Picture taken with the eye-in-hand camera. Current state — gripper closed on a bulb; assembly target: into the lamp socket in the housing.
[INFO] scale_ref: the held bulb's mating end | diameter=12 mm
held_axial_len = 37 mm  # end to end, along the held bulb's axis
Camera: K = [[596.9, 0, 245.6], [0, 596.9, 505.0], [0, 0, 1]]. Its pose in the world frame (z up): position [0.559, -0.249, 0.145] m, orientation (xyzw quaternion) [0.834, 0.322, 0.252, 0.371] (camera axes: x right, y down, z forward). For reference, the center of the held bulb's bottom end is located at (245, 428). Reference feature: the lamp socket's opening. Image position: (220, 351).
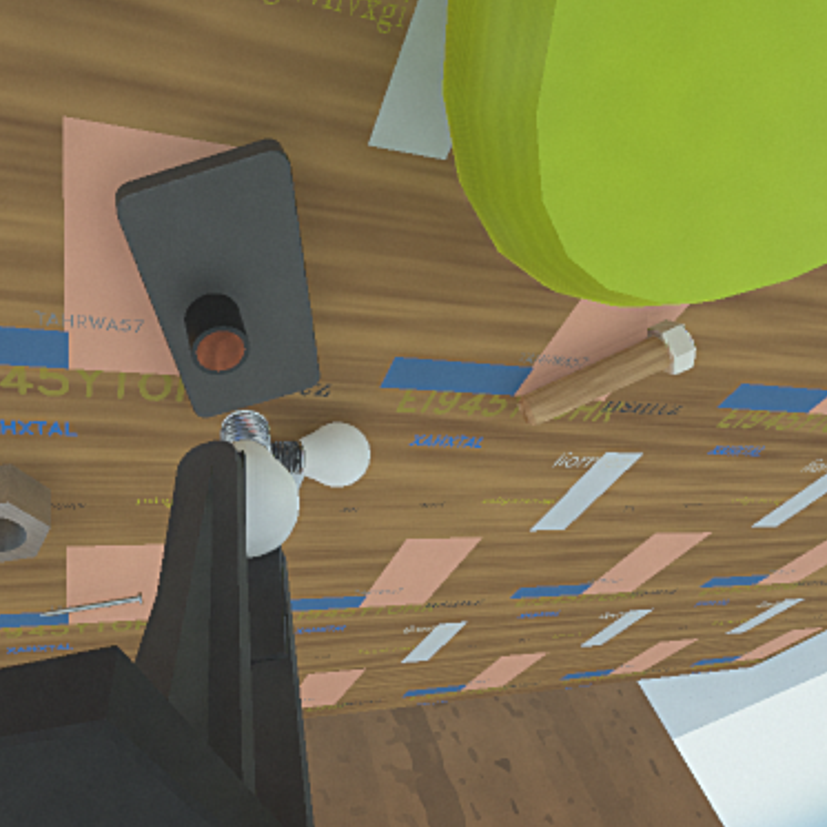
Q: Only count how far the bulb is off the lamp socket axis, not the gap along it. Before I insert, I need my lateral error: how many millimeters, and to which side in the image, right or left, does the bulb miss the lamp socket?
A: 1.2 mm, right
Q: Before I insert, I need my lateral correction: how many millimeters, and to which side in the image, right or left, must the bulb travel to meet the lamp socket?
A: 1.2 mm, left
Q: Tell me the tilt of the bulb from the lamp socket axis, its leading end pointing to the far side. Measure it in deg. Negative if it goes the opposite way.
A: 9
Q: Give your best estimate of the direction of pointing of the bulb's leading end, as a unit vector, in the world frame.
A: [0.22, 0.04, -0.98]
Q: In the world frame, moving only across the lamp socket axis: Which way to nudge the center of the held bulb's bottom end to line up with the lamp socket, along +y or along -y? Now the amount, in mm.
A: +y, 2.1 mm
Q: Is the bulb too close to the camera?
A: No.
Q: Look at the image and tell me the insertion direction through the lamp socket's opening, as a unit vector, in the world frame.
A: [0.00, 0.00, -1.00]
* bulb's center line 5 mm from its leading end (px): (245, 441)
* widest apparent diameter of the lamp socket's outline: 48 px
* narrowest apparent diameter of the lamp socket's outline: 39 px
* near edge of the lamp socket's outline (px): (215, 332)
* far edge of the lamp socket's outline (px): (225, 369)
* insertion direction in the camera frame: [-0.18, -0.78, 0.60]
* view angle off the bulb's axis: 37°
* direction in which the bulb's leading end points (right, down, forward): [0.00, -0.70, 0.71]
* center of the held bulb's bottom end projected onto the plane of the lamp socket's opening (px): (229, 367)
